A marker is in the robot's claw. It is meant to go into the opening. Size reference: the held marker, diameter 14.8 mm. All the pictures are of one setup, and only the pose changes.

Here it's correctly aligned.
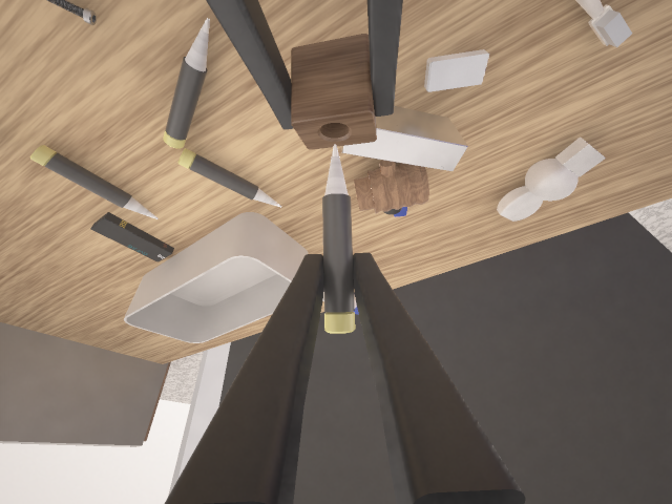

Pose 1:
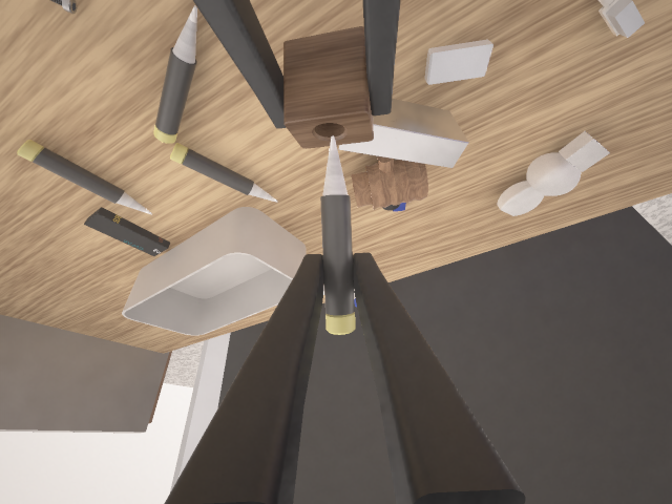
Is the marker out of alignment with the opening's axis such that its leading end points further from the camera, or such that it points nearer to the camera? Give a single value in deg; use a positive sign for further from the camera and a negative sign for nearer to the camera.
-7
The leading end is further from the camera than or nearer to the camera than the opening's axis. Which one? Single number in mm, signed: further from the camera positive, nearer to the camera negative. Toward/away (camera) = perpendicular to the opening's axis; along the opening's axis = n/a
-6.1
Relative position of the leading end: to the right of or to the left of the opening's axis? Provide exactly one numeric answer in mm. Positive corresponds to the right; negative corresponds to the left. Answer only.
+1.4
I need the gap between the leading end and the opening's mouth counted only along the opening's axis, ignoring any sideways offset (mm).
5.4

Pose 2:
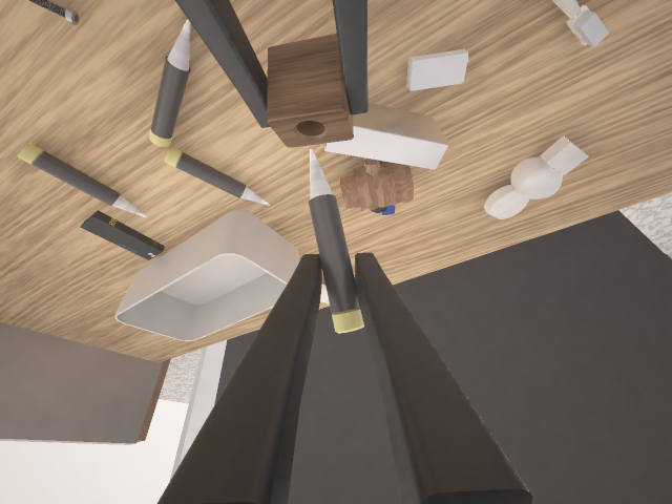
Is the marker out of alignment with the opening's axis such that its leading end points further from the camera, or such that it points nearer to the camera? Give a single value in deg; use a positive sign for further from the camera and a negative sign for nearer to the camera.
+3
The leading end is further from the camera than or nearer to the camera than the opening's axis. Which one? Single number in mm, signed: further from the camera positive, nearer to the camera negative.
0.0
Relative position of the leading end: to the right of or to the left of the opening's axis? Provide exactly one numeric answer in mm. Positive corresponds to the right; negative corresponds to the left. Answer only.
-0.1
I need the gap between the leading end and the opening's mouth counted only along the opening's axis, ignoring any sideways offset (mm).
10.9

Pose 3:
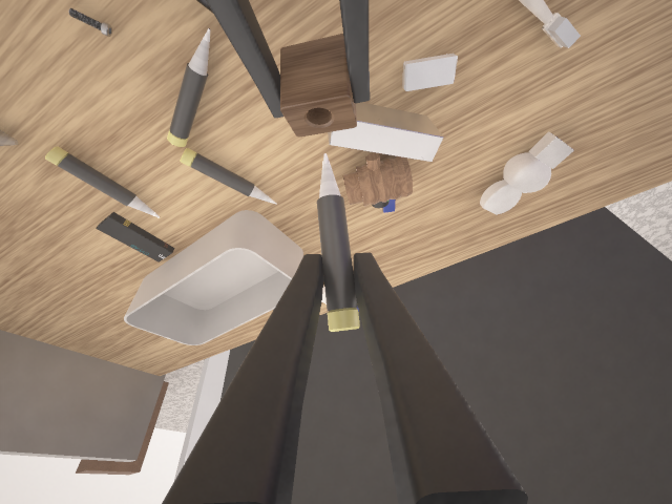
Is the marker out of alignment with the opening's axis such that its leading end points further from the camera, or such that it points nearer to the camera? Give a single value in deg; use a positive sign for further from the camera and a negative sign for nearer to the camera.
+4
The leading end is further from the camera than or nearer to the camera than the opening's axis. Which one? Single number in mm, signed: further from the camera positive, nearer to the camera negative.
-6.3
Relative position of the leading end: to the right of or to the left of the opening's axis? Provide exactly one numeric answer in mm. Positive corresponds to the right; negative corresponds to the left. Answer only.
+2.7
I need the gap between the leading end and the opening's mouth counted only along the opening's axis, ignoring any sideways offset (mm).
27.9

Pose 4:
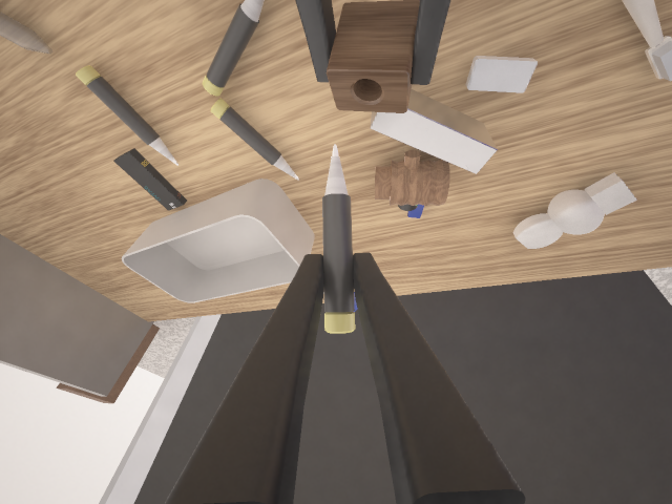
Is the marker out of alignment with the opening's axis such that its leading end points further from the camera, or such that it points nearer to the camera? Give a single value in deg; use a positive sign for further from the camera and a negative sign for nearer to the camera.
-1
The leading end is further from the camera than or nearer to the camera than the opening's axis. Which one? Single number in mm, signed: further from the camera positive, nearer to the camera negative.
+6.6
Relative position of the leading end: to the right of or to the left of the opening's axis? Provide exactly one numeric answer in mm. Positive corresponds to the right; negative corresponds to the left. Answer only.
-10.5
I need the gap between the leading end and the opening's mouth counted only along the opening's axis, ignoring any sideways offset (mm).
30.0

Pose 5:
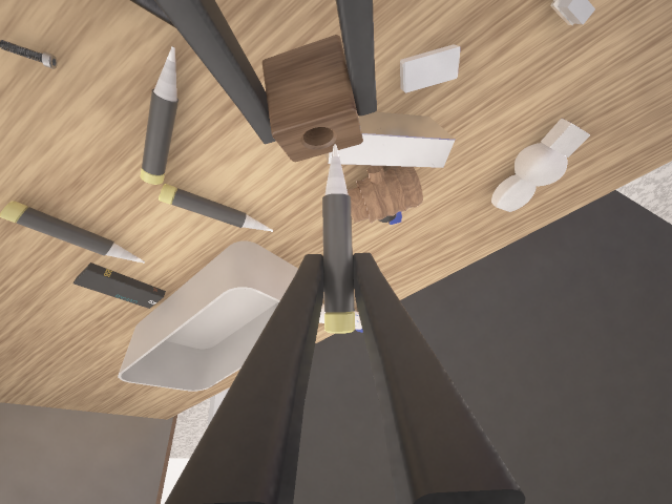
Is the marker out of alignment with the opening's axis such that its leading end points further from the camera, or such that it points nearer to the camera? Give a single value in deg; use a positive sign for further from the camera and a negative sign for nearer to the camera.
-4
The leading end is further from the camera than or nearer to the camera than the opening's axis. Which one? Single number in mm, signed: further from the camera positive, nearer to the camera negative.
+7.4
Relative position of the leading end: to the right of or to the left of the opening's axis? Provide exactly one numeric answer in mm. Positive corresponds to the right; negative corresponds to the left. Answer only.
+7.7
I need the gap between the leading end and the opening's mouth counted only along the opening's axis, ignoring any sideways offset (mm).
0.3

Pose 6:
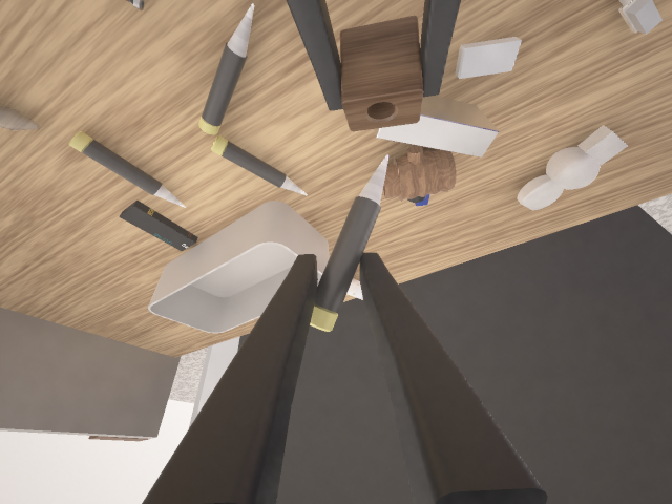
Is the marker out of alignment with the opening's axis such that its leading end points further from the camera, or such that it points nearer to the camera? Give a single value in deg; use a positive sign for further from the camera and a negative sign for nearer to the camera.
+7
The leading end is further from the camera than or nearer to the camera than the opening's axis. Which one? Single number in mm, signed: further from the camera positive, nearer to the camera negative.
-0.2
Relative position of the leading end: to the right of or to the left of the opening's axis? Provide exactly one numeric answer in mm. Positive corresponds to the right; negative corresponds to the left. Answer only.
+2.2
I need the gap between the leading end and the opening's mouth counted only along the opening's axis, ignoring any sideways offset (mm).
25.3

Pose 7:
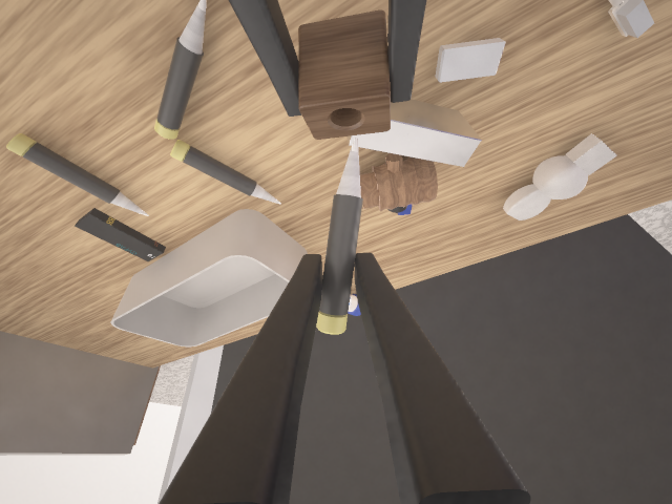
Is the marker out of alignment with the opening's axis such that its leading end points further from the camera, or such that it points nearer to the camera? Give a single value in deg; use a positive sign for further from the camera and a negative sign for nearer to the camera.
-10
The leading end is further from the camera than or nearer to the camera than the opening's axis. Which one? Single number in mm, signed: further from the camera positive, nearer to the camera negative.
+2.1
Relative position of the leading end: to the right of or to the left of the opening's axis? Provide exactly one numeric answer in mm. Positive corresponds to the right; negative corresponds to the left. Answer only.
+4.7
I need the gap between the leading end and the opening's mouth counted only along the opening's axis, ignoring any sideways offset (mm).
8.3
